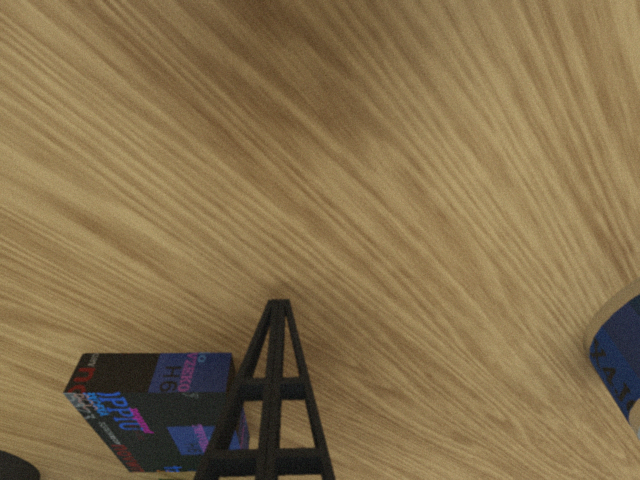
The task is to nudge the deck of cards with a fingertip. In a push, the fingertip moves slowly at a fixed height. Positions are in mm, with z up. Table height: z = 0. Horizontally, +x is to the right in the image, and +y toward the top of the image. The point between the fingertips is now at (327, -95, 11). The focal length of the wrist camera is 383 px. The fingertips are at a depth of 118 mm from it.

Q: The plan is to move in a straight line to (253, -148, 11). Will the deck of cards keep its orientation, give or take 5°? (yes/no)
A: no

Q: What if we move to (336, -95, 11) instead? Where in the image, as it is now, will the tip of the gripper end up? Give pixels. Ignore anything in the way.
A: (308, 303)

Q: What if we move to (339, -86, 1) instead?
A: (315, 260)
